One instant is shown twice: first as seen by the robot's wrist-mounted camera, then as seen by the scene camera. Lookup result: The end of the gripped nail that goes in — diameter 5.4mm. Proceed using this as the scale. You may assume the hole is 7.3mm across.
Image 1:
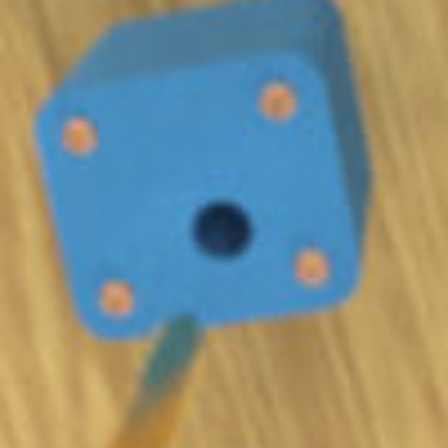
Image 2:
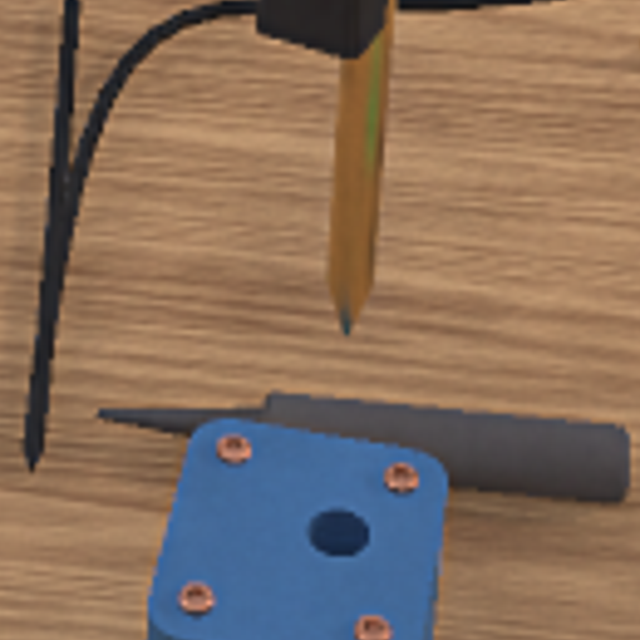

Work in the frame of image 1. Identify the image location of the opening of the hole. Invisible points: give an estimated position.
(222, 230)

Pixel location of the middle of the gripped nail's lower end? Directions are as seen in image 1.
(190, 315)

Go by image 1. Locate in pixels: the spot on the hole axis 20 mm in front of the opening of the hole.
(201, 286)

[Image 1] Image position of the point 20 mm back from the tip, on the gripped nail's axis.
(162, 390)

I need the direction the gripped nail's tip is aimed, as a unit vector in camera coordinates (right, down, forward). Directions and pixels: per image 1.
[0.16, -0.25, 0.96]

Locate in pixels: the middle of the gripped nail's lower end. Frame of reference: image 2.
(346, 333)

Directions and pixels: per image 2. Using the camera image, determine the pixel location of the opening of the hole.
(338, 533)

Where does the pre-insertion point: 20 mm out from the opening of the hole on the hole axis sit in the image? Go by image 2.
(347, 409)

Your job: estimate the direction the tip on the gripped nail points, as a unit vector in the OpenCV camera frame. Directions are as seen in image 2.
[0.00, 0.84, 0.54]

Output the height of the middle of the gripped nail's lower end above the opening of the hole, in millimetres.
31.3

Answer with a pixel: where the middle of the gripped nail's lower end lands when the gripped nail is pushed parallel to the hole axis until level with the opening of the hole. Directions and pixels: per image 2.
(333, 529)

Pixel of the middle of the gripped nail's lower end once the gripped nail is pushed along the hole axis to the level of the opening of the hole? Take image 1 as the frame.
(224, 224)

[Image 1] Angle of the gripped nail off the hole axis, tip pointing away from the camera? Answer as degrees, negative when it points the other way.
0.0
